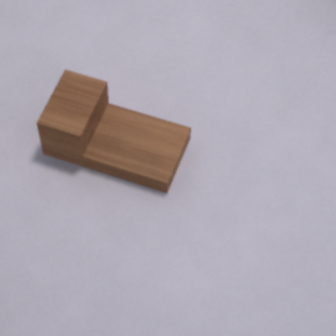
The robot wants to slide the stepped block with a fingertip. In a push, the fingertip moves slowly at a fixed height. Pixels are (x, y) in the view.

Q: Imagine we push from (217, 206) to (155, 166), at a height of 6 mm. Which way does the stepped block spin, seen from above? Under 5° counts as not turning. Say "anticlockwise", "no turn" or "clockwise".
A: no turn
